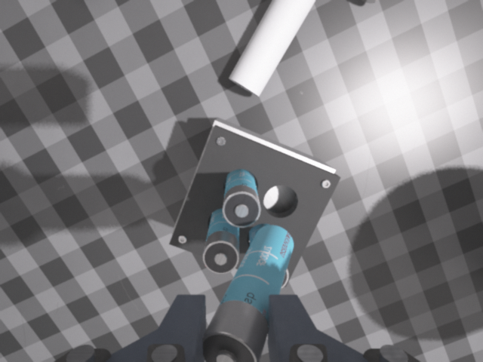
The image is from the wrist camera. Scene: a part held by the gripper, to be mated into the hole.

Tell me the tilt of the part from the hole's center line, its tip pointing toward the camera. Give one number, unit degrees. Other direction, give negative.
1

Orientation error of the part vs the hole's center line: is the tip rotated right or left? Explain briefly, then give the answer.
Tip at (274, 241)
30 mm back along its center line: (251, 297)
If it were straight, that would be at (286, 288)
The difference has a component of 36.8 px left
At about 3.56 px/mm, that's 36.8 / 3.56 = 10.3 mm
Its back end leans asin(10.3 / 30) = 20° that way, so its tip points right
Answer: right
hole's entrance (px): (280, 201)
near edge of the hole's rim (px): (275, 186)
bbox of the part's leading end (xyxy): [255, 224, 293, 258]
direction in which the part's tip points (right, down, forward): [0.32, -0.37, 0.87]
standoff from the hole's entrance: 40.8 mm
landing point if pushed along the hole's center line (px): (264, 206)
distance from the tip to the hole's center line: 8.2 mm
